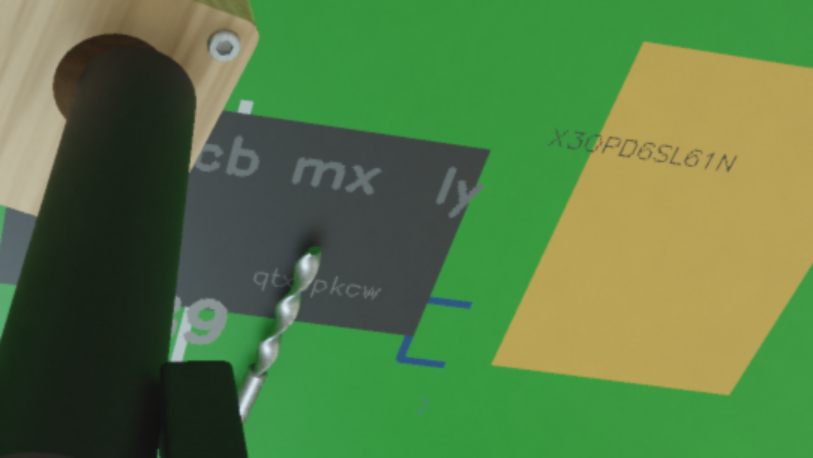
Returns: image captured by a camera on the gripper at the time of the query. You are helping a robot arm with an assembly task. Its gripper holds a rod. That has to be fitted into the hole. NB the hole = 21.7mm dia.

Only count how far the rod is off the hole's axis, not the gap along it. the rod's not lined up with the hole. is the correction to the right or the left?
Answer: to the left
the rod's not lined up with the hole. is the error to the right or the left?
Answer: to the right
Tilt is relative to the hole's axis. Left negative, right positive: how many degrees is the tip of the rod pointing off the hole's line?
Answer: 7.5°
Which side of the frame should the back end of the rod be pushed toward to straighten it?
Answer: Right
